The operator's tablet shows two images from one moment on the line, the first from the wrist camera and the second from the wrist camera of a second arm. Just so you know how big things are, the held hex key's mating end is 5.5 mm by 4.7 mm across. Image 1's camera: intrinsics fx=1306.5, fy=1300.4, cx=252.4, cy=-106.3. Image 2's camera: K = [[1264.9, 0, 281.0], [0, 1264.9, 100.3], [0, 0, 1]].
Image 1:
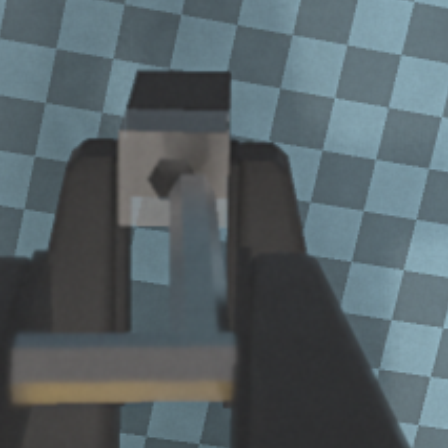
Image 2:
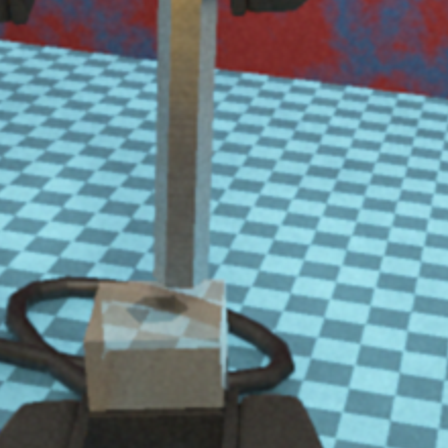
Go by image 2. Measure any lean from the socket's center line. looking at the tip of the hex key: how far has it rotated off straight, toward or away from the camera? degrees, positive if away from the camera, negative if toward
-5°

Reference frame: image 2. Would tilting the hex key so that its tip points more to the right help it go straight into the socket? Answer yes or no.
yes

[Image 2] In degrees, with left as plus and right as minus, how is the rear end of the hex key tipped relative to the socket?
-4°

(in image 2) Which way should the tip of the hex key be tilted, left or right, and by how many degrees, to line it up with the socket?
Right, 4 degrees

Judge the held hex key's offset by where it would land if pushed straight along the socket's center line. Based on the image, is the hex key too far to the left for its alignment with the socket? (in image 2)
No

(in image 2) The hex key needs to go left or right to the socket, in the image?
Left

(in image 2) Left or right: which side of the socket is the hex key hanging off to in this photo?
right
